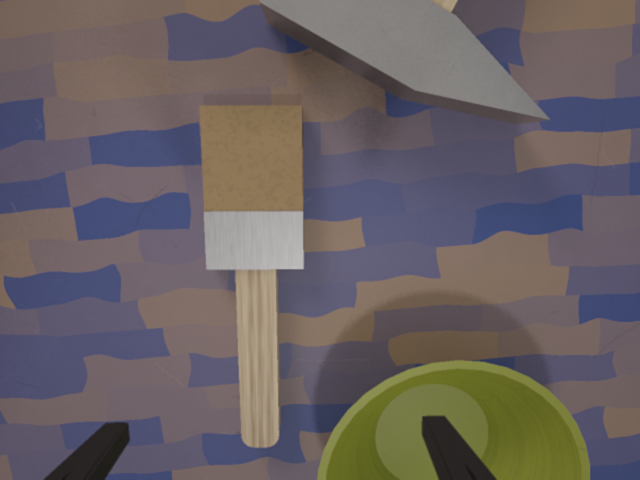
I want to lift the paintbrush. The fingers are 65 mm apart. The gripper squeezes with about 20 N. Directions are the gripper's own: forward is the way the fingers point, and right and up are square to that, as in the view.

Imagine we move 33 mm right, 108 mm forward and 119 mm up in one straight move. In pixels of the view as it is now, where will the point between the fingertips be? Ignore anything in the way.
(368, 4)

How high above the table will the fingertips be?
16 mm

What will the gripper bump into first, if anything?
The hammer
